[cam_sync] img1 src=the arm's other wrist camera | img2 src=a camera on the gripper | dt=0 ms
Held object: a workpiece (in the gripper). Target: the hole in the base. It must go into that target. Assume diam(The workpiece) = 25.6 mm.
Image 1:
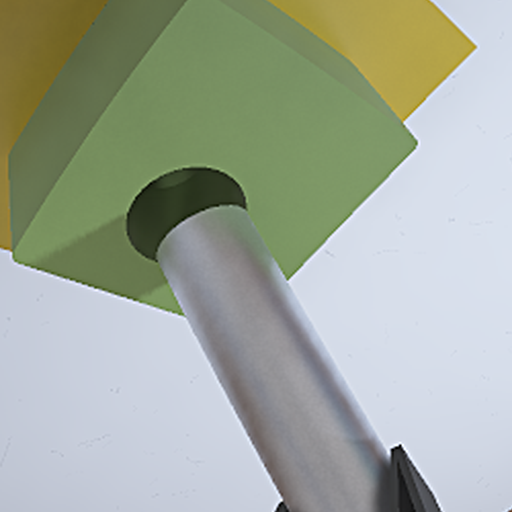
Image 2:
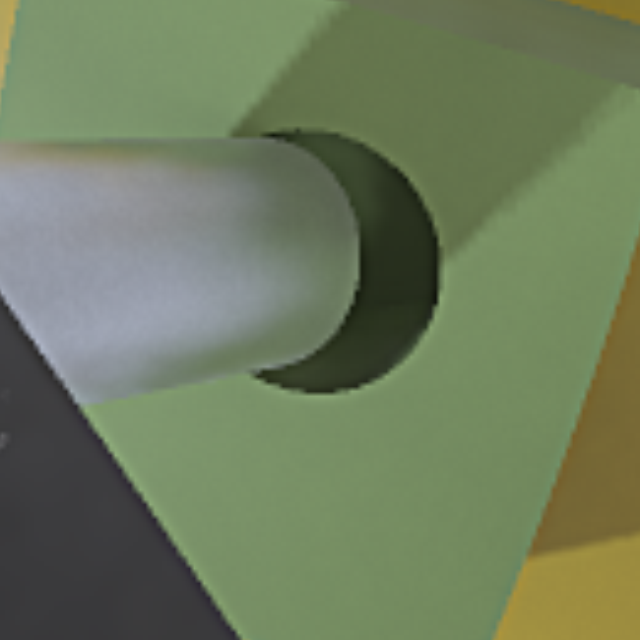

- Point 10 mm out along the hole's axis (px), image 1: (196,243)
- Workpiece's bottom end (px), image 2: (261,252)
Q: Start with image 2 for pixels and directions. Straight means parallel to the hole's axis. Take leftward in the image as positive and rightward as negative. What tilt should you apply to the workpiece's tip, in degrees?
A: 18°
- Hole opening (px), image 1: (187,218)
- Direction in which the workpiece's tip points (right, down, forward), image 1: [-0.49, -0.83, 0.26]
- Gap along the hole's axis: 4.5 mm
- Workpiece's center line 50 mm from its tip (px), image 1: (298,411)
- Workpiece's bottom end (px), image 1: (203,238)
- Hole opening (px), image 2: (308,264)
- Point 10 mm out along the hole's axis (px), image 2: (285,289)
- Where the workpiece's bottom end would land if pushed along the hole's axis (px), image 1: (199,227)
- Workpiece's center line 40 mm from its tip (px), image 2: (28,277)
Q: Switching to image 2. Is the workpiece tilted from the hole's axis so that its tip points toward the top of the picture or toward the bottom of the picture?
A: Down
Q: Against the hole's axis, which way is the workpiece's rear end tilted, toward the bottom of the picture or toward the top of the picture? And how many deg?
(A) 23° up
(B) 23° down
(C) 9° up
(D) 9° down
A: C
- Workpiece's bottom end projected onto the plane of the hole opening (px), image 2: (272,242)
